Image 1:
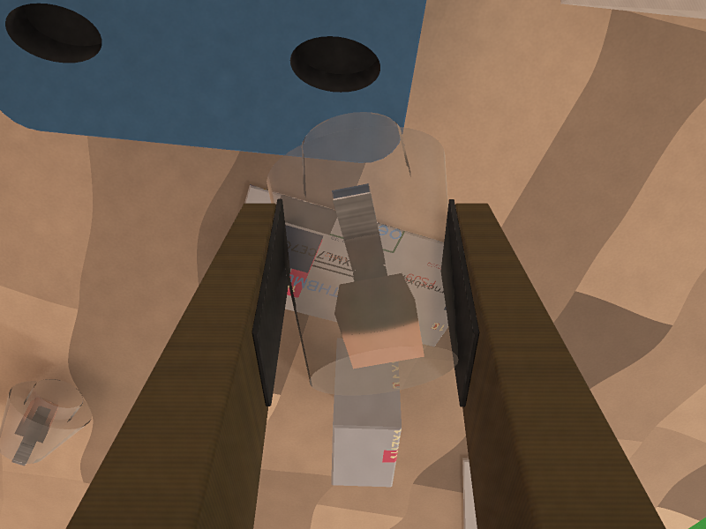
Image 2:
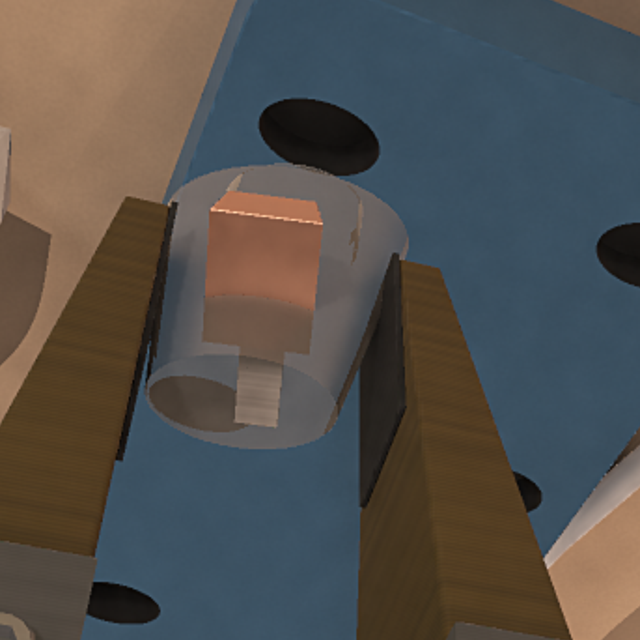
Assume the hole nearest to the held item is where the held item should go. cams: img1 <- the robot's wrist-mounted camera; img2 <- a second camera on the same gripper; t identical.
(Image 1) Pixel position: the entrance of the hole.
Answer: (335, 65)
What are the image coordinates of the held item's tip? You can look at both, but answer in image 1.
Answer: (350, 138)
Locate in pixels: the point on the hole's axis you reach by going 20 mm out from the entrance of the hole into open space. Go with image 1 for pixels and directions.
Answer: (330, 115)
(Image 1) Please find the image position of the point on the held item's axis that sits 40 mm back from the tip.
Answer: (379, 339)
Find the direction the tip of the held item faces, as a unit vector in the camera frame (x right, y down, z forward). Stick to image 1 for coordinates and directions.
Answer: [-0.09, -0.75, 0.66]
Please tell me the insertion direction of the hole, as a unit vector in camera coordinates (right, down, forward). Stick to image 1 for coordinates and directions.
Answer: [0.01, -0.66, 0.75]
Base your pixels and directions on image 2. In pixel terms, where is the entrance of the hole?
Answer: (319, 138)
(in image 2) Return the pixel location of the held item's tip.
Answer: (294, 202)
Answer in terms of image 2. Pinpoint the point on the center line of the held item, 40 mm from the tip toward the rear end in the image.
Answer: (248, 376)
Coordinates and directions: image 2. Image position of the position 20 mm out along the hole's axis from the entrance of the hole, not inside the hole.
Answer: (315, 218)
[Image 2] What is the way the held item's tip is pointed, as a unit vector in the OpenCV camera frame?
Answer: [0.04, -0.49, 0.87]
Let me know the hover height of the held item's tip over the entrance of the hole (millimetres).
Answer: 22.2 mm
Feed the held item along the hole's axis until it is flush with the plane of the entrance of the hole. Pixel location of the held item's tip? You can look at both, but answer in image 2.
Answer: (301, 113)
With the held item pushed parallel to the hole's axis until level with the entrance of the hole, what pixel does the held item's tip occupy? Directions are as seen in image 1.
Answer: (353, 80)
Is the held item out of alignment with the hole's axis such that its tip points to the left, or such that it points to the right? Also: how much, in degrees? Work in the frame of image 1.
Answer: left, 6 degrees
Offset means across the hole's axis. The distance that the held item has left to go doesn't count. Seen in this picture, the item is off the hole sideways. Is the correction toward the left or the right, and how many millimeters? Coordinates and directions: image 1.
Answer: Toward the left, 3.6 mm
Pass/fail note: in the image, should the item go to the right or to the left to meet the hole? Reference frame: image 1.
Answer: To the left
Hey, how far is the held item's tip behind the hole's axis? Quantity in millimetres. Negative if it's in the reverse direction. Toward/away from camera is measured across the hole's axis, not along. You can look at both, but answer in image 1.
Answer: 2.7
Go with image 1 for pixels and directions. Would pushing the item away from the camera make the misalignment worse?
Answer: Yes
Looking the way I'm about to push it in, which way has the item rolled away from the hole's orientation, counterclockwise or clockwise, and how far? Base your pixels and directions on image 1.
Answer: Counterclockwise, 16°.
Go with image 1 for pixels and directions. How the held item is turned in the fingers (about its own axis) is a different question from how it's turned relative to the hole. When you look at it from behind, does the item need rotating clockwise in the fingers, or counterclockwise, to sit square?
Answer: clockwise
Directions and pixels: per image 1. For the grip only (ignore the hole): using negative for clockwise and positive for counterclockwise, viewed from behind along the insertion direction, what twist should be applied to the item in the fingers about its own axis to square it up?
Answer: -9°
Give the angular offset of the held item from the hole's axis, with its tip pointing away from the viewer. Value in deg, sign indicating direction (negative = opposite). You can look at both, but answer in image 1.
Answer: -7
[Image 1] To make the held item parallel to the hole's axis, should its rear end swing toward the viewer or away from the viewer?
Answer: toward
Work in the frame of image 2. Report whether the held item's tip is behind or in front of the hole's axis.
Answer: in front
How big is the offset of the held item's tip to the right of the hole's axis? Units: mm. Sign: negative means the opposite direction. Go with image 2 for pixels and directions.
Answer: -2.7
